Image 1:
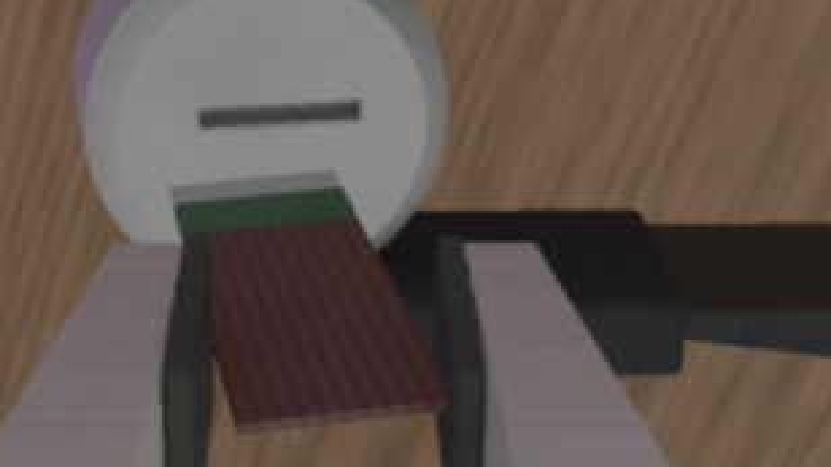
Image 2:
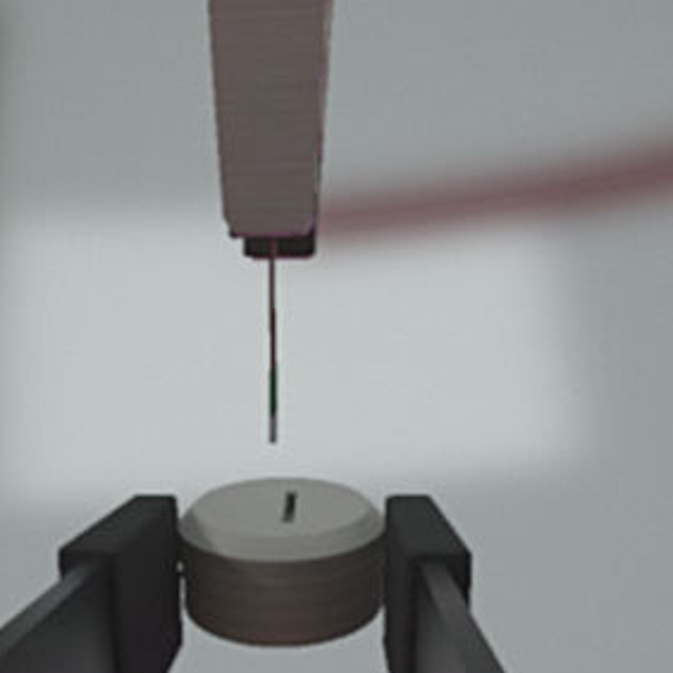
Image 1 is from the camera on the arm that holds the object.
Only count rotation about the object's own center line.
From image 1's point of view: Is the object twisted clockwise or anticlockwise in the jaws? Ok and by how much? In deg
3° anticlockwise
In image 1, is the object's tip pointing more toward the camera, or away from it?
Away
